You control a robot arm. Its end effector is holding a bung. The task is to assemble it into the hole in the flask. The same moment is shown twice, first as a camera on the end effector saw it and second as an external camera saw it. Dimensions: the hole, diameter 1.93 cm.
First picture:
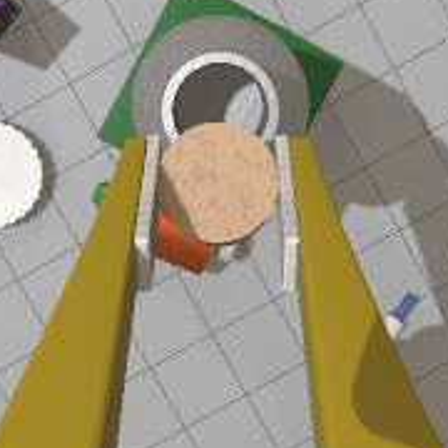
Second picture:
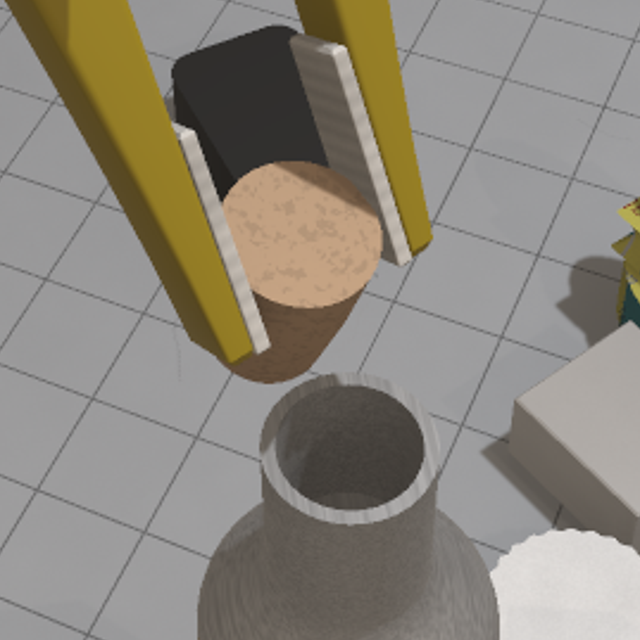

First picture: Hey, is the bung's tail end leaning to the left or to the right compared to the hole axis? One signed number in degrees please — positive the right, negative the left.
-2
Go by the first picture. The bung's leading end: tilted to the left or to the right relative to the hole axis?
right
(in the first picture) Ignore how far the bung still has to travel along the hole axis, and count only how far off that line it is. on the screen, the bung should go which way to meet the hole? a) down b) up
b
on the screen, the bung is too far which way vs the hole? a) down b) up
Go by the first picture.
a
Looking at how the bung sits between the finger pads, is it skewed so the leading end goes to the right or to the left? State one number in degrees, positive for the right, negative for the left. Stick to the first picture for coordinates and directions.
1
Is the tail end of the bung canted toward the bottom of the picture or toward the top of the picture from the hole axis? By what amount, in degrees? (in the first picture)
15° up
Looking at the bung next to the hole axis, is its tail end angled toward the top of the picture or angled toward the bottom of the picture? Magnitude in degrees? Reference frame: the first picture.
15° up
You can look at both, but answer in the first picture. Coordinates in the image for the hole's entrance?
(220, 111)
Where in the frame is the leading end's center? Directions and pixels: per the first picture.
(221, 204)
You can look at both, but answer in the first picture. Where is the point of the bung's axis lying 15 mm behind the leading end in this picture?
(219, 192)
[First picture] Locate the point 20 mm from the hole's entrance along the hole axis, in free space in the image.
(220, 114)
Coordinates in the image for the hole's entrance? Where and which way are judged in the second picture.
(349, 446)
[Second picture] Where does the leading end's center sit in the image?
(264, 327)
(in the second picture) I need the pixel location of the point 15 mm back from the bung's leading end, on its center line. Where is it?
(283, 276)
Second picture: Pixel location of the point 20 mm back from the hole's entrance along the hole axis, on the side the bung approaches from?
(350, 355)
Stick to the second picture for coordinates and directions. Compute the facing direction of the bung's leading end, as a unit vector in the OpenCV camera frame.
[-0.12, 0.51, 0.85]
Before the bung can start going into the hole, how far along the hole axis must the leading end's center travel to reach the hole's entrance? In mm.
7.2 mm
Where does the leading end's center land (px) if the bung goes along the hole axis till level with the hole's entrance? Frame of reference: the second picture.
(266, 359)
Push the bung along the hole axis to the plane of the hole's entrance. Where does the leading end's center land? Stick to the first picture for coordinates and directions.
(221, 199)
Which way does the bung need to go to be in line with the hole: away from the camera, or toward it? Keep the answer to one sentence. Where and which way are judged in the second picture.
It needs to go toward the camera.
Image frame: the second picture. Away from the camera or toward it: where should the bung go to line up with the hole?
Toward it
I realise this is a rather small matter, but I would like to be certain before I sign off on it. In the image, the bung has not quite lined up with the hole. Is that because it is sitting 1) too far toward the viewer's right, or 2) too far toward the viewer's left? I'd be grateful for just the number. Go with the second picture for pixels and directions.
2
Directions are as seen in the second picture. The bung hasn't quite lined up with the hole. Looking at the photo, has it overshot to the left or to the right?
It has overshot to the left.
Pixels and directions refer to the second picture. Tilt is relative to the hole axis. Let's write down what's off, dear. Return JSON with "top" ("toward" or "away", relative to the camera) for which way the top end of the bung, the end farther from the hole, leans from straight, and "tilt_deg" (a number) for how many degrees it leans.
{"top": "toward", "tilt_deg": 11}
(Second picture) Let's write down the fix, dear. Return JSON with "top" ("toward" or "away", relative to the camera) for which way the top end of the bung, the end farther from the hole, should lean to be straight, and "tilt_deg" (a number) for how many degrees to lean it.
{"top": "away", "tilt_deg": 11}
